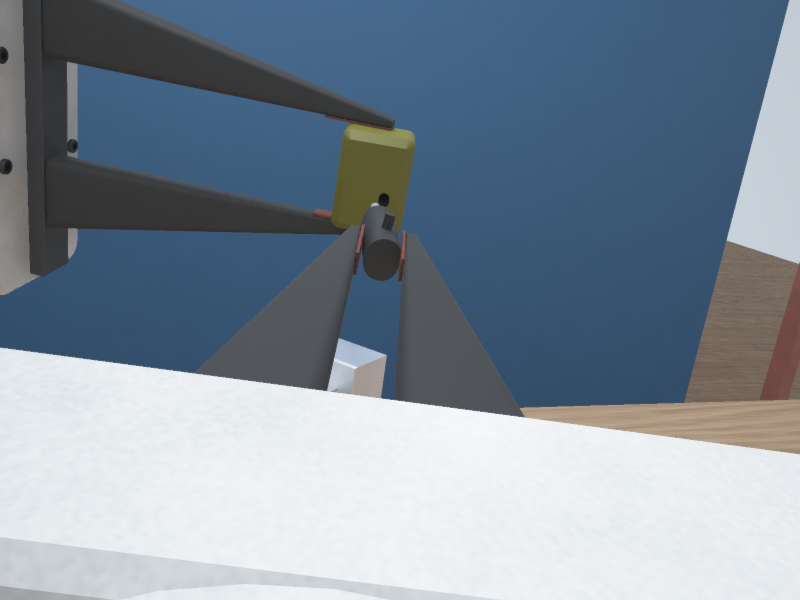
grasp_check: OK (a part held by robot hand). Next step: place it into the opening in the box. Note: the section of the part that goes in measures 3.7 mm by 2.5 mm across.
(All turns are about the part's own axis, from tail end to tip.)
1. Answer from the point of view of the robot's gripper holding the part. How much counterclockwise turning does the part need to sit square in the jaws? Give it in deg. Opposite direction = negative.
9

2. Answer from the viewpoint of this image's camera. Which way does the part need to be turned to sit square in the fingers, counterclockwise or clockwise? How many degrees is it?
counterclockwise, 9°

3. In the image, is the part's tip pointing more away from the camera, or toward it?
away
